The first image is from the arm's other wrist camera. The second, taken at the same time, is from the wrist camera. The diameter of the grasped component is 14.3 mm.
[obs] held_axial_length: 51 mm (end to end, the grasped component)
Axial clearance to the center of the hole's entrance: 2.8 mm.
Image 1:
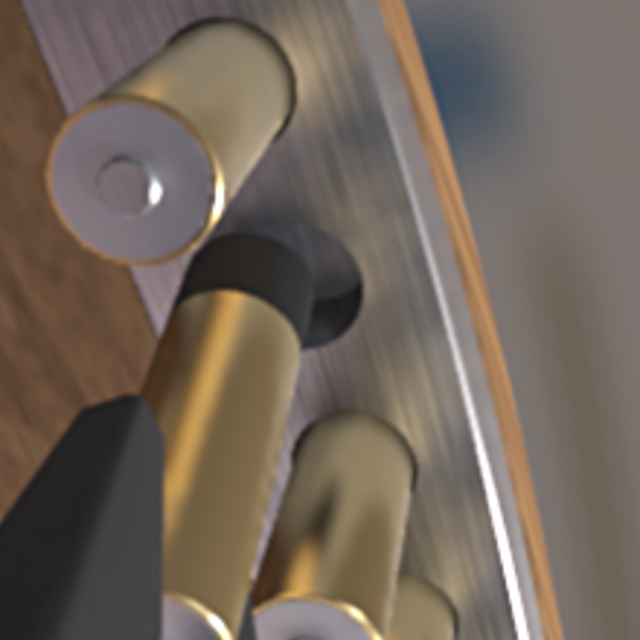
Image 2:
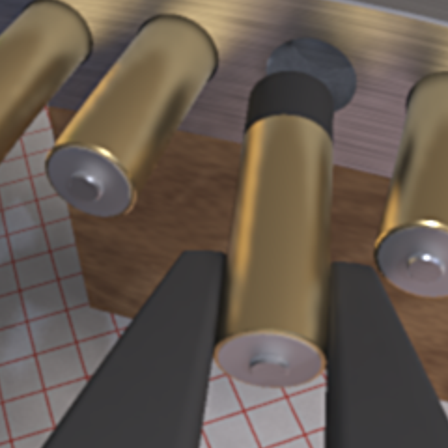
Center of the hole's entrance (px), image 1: (294, 287)
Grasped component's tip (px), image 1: (249, 285)
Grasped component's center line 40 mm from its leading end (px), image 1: (170, 552)
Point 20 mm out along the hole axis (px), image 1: (262, 365)
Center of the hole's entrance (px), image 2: (311, 77)
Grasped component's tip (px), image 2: (291, 103)
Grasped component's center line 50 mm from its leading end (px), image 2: (269, 362)
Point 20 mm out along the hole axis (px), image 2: (280, 150)
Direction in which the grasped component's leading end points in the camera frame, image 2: [0.08, -0.83, 0.56]
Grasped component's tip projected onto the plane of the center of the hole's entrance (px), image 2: (295, 93)
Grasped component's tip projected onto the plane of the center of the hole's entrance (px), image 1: (254, 276)
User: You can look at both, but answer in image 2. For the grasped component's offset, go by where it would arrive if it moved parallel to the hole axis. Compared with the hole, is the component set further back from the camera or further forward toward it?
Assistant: Further back
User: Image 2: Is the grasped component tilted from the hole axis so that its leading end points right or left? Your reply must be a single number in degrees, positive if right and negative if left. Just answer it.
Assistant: -12
